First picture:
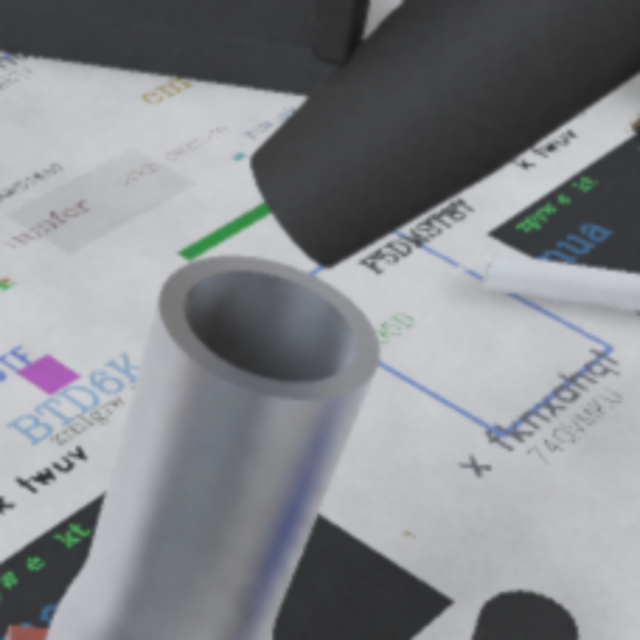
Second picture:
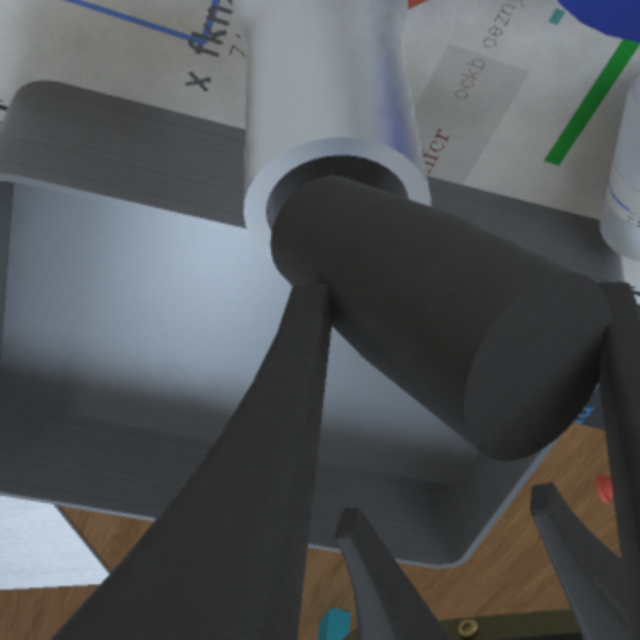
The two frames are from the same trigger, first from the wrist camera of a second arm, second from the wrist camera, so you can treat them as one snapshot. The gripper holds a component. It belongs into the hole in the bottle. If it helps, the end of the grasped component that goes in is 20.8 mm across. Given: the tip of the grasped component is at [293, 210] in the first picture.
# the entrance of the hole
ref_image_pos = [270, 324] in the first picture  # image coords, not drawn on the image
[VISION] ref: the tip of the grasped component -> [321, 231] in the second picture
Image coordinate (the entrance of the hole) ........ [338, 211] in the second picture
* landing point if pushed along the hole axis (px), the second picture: [318, 179]
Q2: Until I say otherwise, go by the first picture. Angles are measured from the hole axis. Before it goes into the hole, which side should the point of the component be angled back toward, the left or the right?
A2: It should be angled back toward the right.
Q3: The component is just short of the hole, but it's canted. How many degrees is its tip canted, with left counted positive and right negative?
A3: +34°
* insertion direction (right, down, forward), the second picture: [-0.15, -0.64, 0.76]
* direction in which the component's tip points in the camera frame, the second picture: [-0.64, -0.31, 0.70]
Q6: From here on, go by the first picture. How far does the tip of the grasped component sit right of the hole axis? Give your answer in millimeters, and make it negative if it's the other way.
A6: -2
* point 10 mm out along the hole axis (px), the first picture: [294, 253]
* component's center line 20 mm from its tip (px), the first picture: [434, 100]
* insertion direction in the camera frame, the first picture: [-0.22, 0.65, 0.73]
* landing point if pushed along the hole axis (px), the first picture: [267, 290]
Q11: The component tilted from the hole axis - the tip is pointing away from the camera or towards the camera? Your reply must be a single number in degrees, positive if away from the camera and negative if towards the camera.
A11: -10
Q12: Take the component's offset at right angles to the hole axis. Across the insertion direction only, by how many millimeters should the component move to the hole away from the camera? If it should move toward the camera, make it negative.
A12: -7 mm
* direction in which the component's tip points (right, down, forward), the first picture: [-0.74, 0.46, 0.49]
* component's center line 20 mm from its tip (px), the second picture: [411, 287]
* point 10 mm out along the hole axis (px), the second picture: [342, 257]
